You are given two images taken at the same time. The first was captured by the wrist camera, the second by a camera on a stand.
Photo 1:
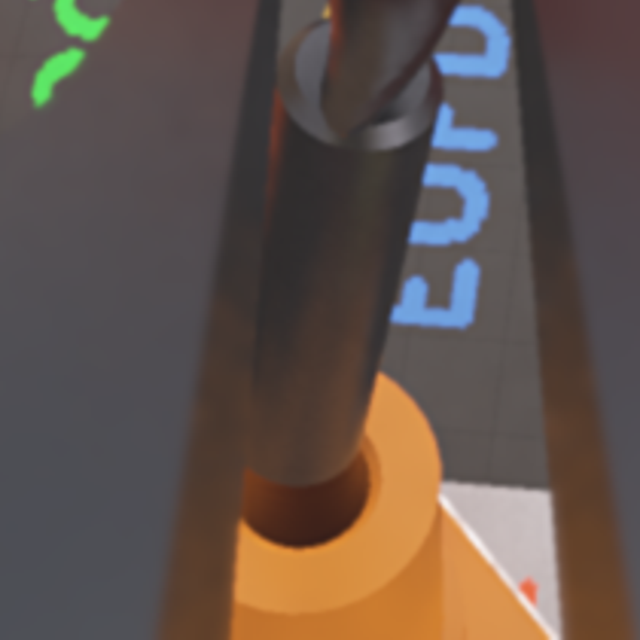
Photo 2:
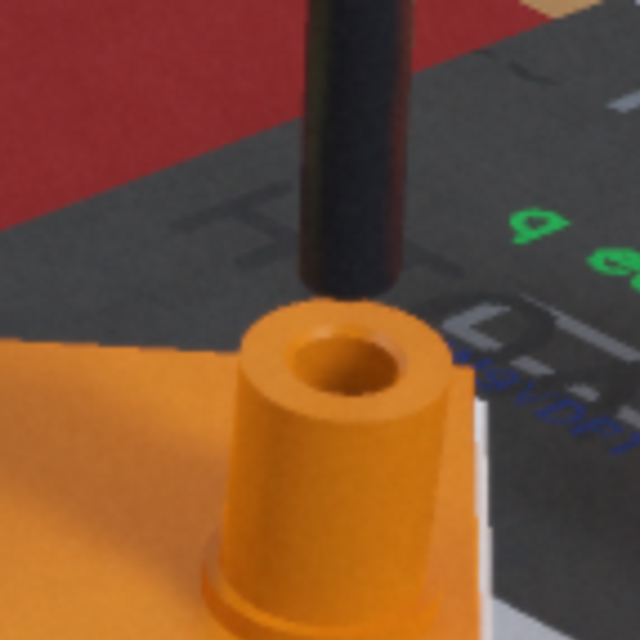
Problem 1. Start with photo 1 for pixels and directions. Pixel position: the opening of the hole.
(301, 478)
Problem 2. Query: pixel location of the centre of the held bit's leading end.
(293, 428)
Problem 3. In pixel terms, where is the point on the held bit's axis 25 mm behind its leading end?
(324, 271)
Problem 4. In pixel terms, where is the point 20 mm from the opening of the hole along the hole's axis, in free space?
(288, 370)
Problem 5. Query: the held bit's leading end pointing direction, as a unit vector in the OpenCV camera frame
[-0.12, 0.67, 0.73]
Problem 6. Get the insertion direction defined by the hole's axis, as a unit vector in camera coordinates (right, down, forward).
[0.03, 0.65, 0.76]
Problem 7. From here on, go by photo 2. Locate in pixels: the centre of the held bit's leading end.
(349, 275)
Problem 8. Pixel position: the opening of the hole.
(346, 359)
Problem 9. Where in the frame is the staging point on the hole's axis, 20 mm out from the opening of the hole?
(363, 214)
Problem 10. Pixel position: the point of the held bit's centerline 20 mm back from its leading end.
(354, 140)
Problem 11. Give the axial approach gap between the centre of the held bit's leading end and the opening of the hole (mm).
11.4
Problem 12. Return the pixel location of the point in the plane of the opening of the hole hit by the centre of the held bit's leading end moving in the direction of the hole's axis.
(340, 357)
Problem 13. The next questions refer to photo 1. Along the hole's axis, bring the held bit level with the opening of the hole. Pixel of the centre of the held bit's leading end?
(301, 487)
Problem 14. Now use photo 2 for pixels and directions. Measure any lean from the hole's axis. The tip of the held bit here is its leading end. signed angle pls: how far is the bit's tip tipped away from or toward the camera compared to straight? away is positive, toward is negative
+8°
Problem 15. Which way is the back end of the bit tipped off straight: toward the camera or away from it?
The back end is tipped toward the camera.
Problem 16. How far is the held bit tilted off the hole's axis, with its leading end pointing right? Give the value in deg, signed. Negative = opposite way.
3
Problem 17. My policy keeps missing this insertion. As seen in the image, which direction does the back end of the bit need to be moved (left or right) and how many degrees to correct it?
Right, 3 degrees
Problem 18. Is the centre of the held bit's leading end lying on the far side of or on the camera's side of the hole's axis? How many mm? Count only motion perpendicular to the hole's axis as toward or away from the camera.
0.5 mm to the far side
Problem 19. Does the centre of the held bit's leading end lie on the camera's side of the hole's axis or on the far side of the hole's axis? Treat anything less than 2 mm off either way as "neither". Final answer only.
neither
